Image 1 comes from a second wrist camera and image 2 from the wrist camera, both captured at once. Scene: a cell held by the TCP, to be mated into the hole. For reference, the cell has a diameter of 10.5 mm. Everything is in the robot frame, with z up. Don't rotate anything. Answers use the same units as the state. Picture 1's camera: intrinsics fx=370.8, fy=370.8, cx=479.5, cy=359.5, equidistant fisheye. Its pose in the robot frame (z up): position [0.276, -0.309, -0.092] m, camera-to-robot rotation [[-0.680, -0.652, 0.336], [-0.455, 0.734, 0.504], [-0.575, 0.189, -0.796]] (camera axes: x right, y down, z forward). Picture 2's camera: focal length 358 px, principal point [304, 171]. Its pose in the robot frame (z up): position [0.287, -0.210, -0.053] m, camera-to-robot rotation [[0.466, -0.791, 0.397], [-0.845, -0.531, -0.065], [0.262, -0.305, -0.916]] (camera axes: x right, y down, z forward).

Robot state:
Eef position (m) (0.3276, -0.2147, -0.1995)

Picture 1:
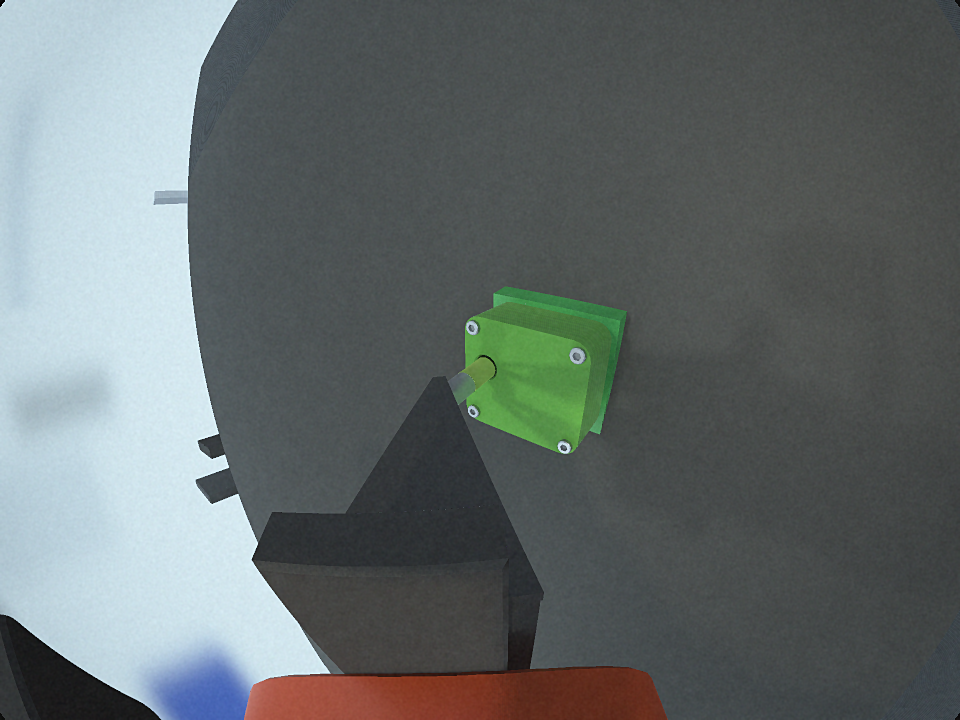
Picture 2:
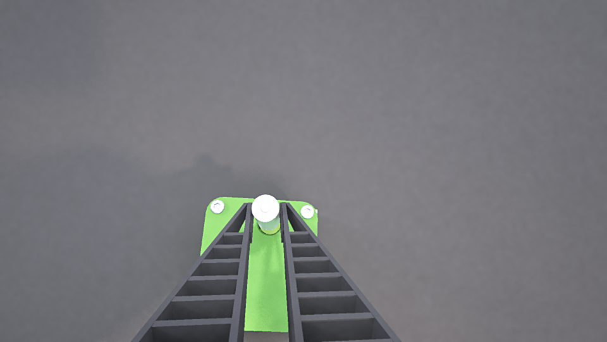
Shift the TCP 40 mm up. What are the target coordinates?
(0.3276, -0.2147, -0.1595)
